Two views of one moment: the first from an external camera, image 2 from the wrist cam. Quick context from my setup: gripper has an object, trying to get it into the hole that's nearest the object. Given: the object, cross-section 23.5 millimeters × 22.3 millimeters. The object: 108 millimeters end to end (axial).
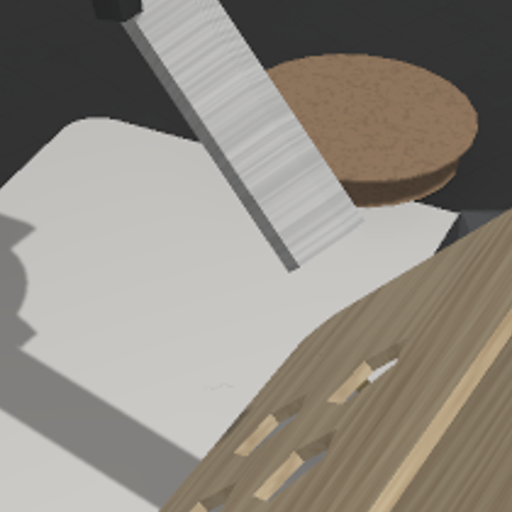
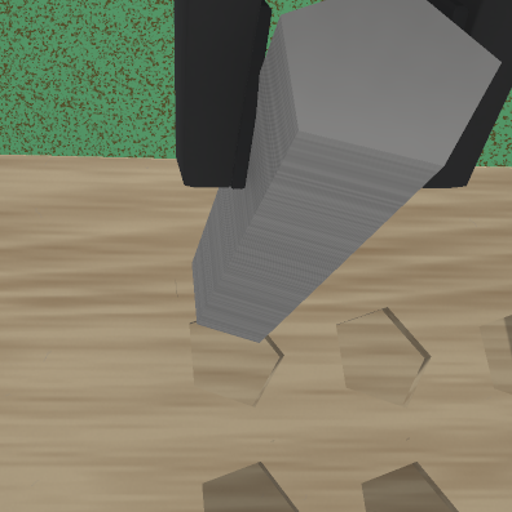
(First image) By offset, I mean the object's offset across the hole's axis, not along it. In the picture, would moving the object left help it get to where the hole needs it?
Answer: Yes
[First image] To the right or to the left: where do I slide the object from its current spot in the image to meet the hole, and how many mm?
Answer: To the left, 12 mm
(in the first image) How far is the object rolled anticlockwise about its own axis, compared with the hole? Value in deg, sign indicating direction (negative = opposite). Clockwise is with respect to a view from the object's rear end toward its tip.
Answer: 0
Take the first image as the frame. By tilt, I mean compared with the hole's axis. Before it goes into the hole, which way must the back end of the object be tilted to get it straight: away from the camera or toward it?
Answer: The back end must be tilted 6° toward the camera.
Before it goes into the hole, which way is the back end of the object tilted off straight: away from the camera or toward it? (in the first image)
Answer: The back end is tilted 6° away from the camera.
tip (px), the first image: (326, 248)
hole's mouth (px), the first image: (367, 373)
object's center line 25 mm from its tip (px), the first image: (271, 165)
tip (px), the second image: (236, 292)
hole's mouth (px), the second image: (233, 354)
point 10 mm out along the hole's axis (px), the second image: (244, 348)
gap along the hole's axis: 32 mm
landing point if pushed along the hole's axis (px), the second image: (203, 318)
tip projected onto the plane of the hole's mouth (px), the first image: (404, 343)
